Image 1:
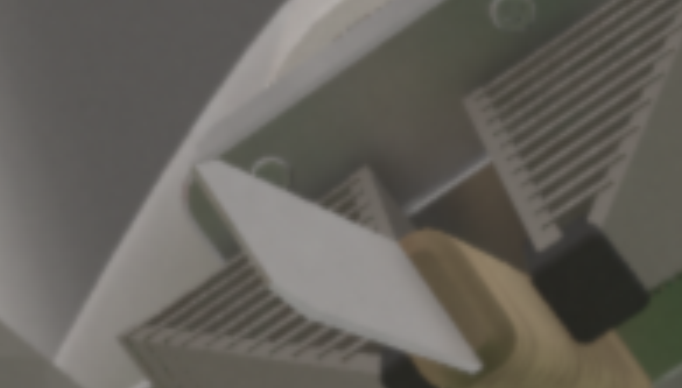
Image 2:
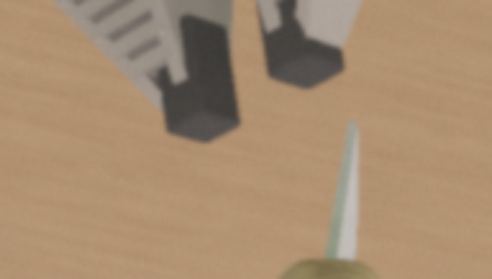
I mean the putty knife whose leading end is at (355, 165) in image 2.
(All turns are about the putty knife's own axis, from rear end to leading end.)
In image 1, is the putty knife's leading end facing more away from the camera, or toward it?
toward
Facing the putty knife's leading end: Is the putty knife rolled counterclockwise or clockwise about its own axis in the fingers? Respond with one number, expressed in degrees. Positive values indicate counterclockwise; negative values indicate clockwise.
0
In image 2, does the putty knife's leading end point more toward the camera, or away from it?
away
